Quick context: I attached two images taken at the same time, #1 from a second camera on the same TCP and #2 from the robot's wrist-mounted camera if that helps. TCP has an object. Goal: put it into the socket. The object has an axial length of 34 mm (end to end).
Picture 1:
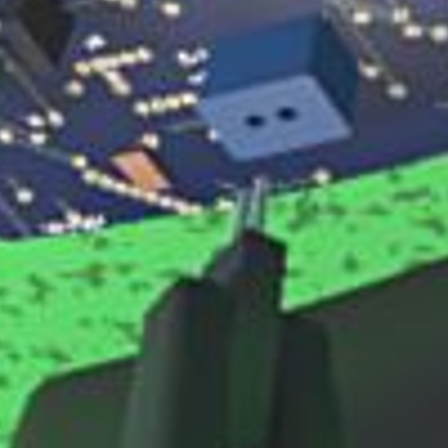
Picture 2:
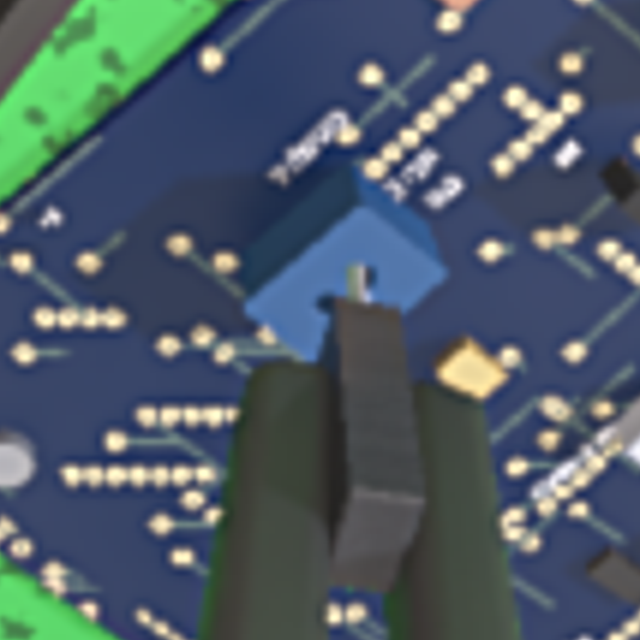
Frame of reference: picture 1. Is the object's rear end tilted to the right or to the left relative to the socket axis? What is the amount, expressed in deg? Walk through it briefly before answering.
Tip at (253, 190)
20 mm back along its center line: (233, 345)
If it were straight, that would be at (214, 348)
The difference has a component of 16.9 px to the right
At about 11.56 px/mm, that's 16.9 / 11.56 = 1.5 mm
Its rear end leans asin(1.5 / 20) = 4° that way, so its tip points to the left
Answer: Right, 4 degrees
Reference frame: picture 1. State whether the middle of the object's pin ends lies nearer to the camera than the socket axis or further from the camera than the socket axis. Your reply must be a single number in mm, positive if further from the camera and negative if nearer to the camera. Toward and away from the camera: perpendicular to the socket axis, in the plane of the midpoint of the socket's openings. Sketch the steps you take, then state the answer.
Picture 1: tip at (253, 190), socket at (271, 119)
Picture 2: tip at (348, 289), socket at (345, 291)
Let g be the gap along the axis, d the offset away from picture 1's camera, and s the offset to the right in picture 1
s ≈ -0.1 mm
In picture 1 it looks 7.5 mm out along the axis: 0.74 g + 0.67 d = 7.5
In picture 2 it looks -0.1 mm out along the axis: 0.44 g - 0.89 d - 0.05 s = -0.1
Solving: g = 6.9 mm, d = 3.5 mm
Answer: +3.5
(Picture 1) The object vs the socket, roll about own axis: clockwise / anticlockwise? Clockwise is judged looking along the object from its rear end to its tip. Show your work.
Across its tip, its midline runs from (248, 188) to (259, 193)
Matched to the socket, that would run from (250, 186) to (257, 194)
So it's rolled about 32° anticlockwise
Answer: Anticlockwise
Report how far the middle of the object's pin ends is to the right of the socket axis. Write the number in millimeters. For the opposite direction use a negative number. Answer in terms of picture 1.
-0.1
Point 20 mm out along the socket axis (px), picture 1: (235, 270)
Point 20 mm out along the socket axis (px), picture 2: (375, 407)
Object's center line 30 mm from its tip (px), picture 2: (368, 506)
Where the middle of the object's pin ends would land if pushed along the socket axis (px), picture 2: (339, 253)
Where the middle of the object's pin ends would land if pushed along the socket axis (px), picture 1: (265, 141)
